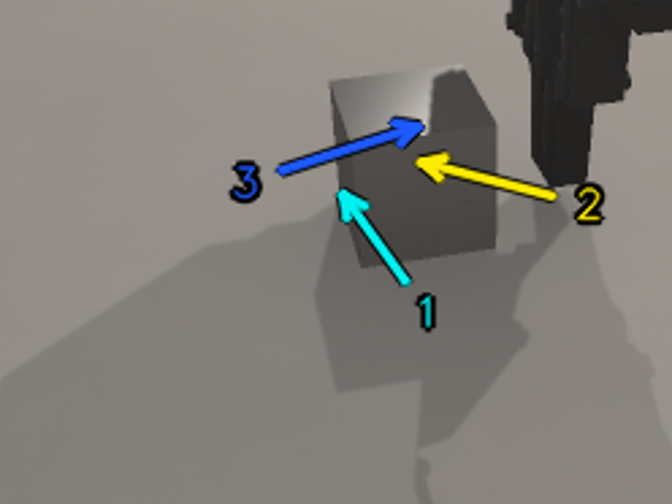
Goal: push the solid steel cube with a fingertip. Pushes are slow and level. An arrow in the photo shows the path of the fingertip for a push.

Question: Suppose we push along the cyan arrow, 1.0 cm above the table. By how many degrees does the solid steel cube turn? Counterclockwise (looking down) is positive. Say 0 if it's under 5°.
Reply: -60
